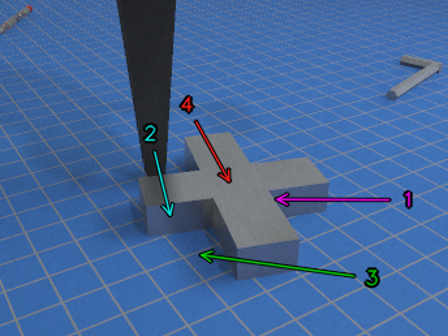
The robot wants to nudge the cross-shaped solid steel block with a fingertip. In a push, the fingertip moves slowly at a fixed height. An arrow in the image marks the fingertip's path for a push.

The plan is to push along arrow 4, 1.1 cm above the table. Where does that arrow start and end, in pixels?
From [195, 121] to [229, 180]

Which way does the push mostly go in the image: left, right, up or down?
down

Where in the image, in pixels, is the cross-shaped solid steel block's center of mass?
[232, 194]

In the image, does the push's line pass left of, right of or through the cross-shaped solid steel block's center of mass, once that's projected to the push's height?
Through it

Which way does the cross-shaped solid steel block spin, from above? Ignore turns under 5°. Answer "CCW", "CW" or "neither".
neither
